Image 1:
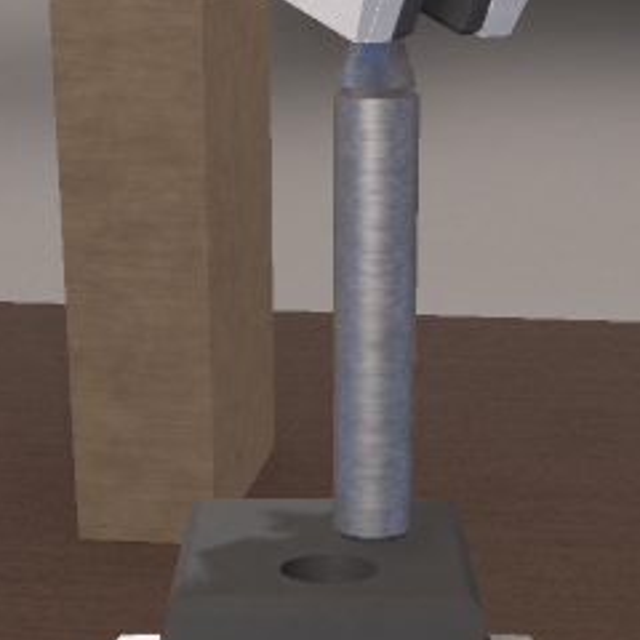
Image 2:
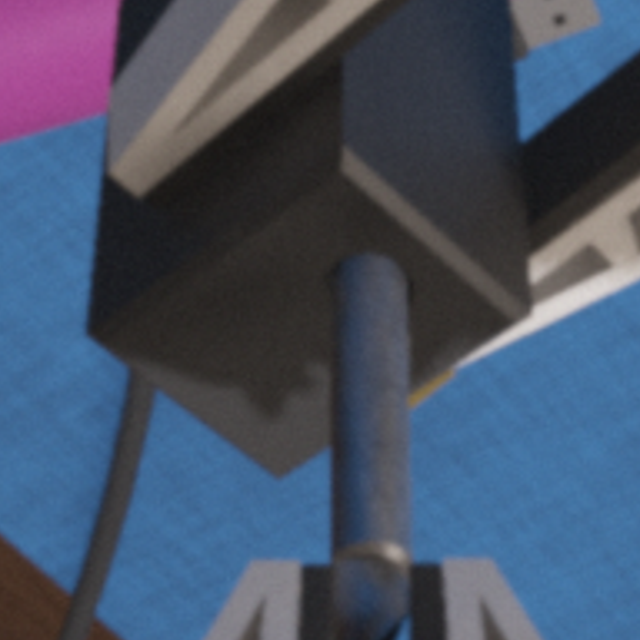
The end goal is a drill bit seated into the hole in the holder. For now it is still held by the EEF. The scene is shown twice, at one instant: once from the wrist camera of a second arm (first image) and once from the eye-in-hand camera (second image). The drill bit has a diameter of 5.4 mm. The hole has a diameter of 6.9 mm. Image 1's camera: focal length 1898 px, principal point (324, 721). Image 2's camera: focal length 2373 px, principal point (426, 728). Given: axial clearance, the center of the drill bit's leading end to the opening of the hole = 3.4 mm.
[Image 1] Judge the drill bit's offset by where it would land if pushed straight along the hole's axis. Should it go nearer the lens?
No
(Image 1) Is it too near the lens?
Yes
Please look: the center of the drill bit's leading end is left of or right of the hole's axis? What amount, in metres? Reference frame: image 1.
right, 0.003 m
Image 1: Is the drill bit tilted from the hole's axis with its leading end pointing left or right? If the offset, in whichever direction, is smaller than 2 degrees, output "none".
none
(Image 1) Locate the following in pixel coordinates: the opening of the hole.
(328, 568)
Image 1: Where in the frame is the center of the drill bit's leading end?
(372, 533)
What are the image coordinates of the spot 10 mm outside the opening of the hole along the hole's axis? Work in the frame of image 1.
(328, 427)
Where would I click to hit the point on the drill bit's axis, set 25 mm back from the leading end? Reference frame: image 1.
(376, 151)
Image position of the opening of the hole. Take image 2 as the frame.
(367, 290)
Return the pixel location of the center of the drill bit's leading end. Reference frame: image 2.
(368, 278)
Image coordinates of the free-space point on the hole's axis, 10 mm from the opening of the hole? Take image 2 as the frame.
(368, 383)
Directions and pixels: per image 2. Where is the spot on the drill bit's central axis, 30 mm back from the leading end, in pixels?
(371, 588)
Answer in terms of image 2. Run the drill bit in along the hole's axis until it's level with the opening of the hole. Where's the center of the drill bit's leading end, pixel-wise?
(368, 247)
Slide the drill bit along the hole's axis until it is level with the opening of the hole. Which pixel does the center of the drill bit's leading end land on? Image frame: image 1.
(372, 580)
